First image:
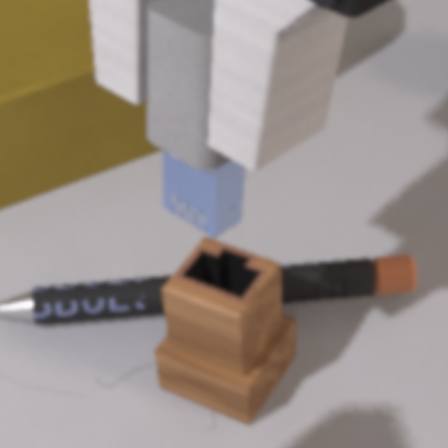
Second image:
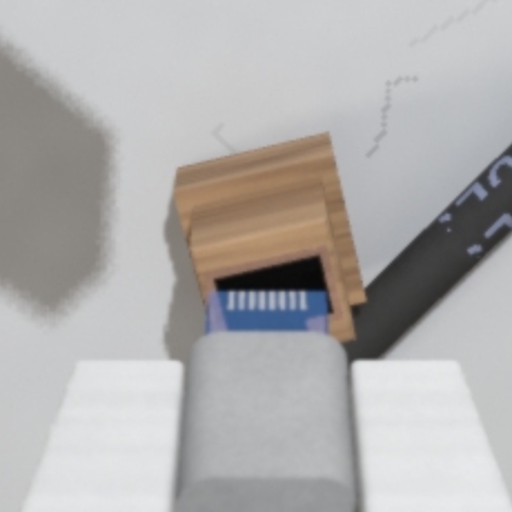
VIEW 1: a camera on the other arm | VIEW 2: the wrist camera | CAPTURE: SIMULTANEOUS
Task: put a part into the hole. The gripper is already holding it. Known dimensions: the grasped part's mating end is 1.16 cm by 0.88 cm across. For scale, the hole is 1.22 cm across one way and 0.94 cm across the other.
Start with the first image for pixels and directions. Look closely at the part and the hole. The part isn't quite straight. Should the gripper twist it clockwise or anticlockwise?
anticlockwise
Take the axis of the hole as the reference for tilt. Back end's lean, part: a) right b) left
a
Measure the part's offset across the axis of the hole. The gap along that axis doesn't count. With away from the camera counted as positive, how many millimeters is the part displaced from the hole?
-3.9 mm
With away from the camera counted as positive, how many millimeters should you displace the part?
3.9 mm
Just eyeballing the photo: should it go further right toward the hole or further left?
It should go further right.
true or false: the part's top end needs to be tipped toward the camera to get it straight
true
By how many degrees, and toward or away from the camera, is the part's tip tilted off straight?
4 degrees, toward the camera.
